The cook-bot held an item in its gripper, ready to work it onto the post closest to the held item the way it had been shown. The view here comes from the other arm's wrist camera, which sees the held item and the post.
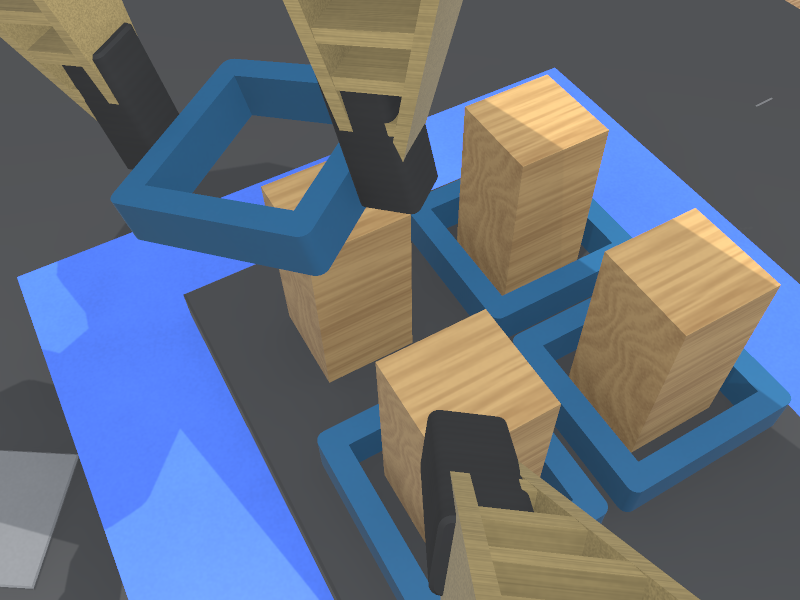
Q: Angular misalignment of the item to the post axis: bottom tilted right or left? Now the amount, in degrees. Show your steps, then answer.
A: Bottom at (279, 176)
10 mm back along its center line: (258, 130)
If it were straight, that would be at (270, 130)
The difference has a component of 11.9 px left
At about 6.35 px/mm, that's 11.9 / 6.35 = 1.9 mm
Its back end leans asin(1.9 / 10) = 11° that way, so its bottom points right
So: 11° right

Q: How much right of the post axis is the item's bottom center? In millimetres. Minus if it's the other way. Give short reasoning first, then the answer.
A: Bottom at (279, 176), post at (334, 200)
Gap along the axis ≈ 4.5 mm
Pushed straight on, it lands at (282, 195)
Its miss has a component of 50.4 px left
Scale that way ≈ 5.82 px/mm
Offset = 50.4 / 5.82 = 8.7 mm
So: -8.7

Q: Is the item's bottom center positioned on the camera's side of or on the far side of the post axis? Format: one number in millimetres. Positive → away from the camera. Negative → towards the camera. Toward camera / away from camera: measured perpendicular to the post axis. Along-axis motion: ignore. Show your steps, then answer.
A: Bottom at (279, 176), post at (334, 200)
Gap along the axis ≈ 4.5 mm
Pushed straight on, it lands at (282, 195)
Its miss has a component of 12.1 px away from the camera
Scale that way ≈ 4.12 px/mm
Offset = 12.1 / 4.12 = 2.9 mm
So: 2.9

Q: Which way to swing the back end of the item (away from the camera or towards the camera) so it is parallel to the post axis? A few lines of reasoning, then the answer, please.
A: If it were straight, the item would be seen about 47° from end-on
It's seen about 52° from end-on
Its back end leans 52 - 47 = 5° away from the camera, so its bottom points towards the camera
So: Towards

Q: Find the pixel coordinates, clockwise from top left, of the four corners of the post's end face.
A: (260, 186), (358, 148), (410, 214), (308, 258)

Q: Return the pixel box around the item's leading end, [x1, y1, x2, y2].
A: [132, 97, 421, 279]

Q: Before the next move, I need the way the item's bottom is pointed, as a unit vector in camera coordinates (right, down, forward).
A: [0.21, 0.62, 0.76]

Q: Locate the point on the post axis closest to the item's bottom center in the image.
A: (332, 181)
